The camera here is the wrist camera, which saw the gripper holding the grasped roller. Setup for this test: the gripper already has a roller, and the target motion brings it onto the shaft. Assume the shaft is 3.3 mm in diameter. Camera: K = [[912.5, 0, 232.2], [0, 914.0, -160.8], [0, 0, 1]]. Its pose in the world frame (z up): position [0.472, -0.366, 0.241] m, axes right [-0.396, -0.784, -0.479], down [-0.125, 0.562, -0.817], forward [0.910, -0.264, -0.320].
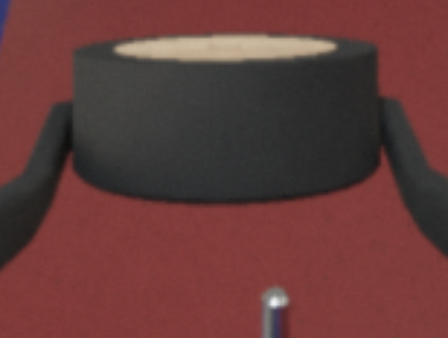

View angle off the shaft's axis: 55.6 degrees
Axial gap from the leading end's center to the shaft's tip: 16.1 mm

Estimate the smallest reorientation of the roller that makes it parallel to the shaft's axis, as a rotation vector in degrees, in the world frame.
[-6, -12, -7]
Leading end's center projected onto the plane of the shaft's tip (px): (228, 293)

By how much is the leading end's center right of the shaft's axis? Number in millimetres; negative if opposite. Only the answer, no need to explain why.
-5.6

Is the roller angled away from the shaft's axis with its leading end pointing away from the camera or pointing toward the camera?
Toward
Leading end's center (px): (226, 165)
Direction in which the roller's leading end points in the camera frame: [0.01, 0.99, -0.12]

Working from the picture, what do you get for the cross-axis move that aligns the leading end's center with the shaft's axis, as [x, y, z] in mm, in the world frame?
[-2.3, -4.4, -2.6]
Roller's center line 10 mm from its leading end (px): (225, 76)
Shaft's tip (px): (275, 293)
